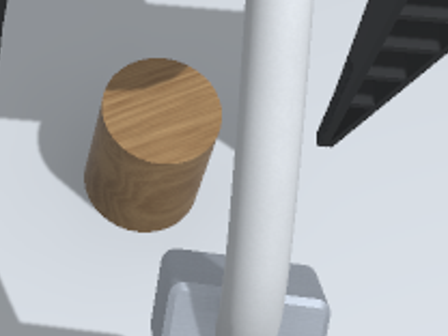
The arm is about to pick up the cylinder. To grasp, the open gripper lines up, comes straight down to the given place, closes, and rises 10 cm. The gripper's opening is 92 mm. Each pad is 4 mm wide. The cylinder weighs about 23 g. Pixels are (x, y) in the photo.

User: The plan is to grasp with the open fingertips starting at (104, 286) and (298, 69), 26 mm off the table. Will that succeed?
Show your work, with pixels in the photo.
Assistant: Way in: clear.
The fingers overlap it by 18 mm from their tips.
They only catch its edge, so the first finger pushes it aside.
Answer: No.
